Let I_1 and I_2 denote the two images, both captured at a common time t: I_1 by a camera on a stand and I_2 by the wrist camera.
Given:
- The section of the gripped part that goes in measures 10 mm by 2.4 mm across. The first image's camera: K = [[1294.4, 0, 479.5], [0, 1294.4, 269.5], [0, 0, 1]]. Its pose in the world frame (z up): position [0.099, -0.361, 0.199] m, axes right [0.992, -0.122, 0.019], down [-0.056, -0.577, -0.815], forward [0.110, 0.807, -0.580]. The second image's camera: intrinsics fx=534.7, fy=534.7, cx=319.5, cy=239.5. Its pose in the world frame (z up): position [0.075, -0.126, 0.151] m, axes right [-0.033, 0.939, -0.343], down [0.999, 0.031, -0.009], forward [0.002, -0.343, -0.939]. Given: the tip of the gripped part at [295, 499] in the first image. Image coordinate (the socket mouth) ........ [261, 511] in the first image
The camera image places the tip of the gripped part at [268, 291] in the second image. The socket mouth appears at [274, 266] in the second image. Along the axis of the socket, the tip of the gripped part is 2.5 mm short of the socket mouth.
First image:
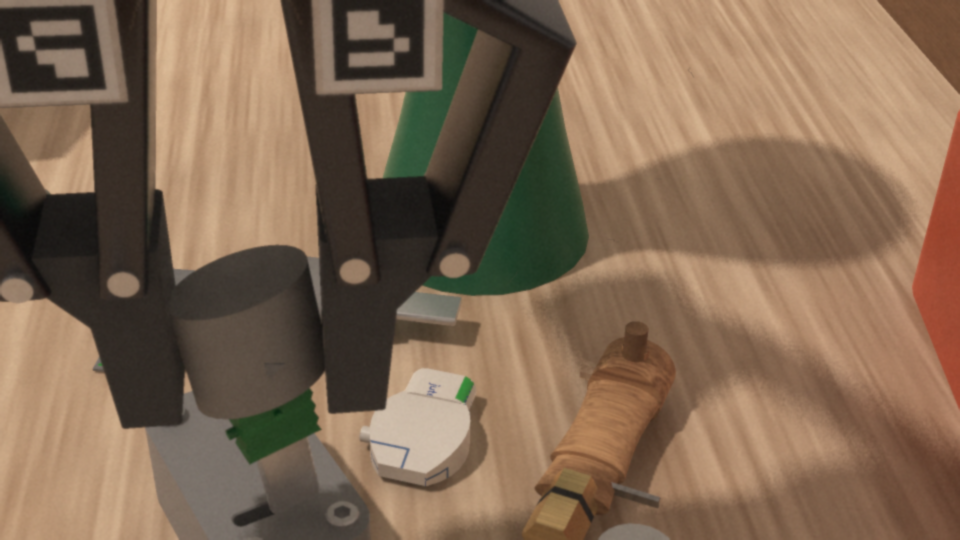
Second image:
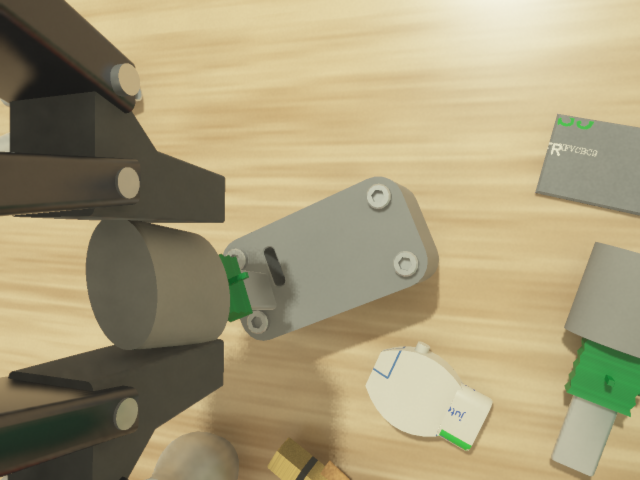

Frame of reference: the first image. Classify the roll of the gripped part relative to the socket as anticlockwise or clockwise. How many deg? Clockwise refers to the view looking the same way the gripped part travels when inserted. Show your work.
Across its tip, its midline runs from [272, 511] to [318, 488]
Matched to the socket, that would run from [272, 511] to [318, 488]
So it's rolled about 0°
Final answer: 0°

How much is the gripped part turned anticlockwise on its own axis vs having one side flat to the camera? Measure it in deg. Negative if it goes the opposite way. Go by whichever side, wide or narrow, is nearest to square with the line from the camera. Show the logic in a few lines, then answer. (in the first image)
Across its tip, its midline runs from [272, 511] to [318, 488]
Square to the camera, that would run from [270, 507] to [320, 492]
So it's rolled about 14° anticlockwise
Final answer: 14

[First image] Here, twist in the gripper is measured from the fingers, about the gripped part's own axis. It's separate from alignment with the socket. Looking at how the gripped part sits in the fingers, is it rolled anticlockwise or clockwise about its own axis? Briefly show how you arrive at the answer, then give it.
Across its tip, its midline runs from [272, 511] to [318, 488]
Square in the fingers, that would run from [270, 504] to [320, 495]
So it's rolled about 24° anticlockwise
Final answer: Anticlockwise

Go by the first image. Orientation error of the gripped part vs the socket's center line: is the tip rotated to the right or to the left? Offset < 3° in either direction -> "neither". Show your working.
Tip at [295, 499]
50 mm back along its center line: [241, 297]
If it were straight, that would be at [276, 282]
The difference has a component of 35.8 px to the left
At about 6.23 px/mm, that's 35.8 / 6.23 = 5.7 mm
Its rear end leans asin(5.7 / 50) = 7° that way, so its tip points to the right
Final answer: Right

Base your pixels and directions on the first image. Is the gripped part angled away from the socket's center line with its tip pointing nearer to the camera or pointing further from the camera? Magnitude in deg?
Further, 3°

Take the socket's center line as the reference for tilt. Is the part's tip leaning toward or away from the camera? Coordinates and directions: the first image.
It's leaning away from the camera.

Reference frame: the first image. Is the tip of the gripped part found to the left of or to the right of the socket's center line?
Right

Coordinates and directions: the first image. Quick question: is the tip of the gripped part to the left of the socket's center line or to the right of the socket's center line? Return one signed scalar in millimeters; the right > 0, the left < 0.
6.4
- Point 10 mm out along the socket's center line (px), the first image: [257, 472]
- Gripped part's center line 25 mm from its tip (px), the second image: [214, 287]
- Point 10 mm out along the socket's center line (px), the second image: [257, 268]
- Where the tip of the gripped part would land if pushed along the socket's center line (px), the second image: [272, 290]
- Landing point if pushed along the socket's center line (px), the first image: [296, 509]

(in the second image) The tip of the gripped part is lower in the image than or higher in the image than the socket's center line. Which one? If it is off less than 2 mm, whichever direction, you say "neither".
Lower

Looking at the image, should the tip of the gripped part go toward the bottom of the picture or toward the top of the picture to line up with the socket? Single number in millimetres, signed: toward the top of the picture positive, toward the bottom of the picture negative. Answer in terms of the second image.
6.3

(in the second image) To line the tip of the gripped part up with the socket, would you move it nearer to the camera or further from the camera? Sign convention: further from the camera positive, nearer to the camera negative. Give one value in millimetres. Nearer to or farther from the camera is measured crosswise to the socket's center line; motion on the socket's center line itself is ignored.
-1.3
